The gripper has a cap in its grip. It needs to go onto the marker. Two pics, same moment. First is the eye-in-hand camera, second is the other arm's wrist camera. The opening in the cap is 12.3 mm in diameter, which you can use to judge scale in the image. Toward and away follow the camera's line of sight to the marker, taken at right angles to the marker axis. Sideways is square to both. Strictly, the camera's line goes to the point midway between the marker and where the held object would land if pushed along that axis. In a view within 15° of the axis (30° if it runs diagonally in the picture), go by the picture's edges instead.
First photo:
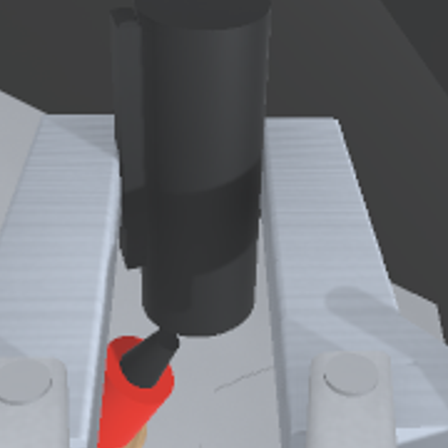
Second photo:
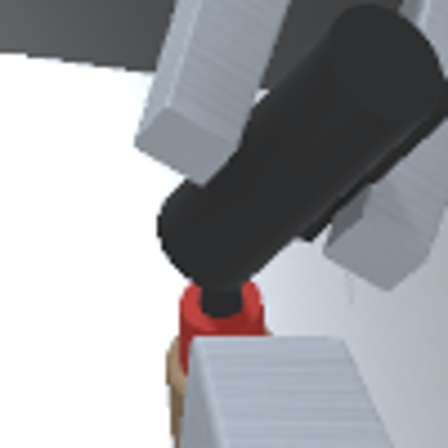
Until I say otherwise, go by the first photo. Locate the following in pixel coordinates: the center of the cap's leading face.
[198, 300]

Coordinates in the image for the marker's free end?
[168, 339]

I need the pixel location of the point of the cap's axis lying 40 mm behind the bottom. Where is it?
[202, 17]

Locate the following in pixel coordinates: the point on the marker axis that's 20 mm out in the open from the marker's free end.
[255, 246]

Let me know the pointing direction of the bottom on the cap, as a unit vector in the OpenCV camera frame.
[-0.09, 0.83, 0.56]

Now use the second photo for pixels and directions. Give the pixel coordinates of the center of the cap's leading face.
[208, 239]

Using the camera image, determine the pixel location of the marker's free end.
[219, 263]

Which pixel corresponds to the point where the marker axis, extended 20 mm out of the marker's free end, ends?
[213, 145]

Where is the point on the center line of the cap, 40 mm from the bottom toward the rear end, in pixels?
[376, 72]

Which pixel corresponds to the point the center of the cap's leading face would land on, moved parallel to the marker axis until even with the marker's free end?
[210, 274]

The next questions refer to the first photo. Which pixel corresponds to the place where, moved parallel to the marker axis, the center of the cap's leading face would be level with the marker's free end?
[172, 328]

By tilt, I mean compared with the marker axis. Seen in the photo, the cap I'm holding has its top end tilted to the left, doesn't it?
Yes

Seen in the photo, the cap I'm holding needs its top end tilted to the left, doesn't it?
No

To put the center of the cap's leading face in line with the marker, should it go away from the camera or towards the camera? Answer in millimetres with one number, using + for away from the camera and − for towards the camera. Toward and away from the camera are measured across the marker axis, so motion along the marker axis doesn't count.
-2.2

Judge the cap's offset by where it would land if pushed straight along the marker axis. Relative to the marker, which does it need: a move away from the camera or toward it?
toward

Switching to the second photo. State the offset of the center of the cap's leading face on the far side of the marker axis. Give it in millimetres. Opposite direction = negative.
-1.9

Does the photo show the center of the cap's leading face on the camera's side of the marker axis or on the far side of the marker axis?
camera's side
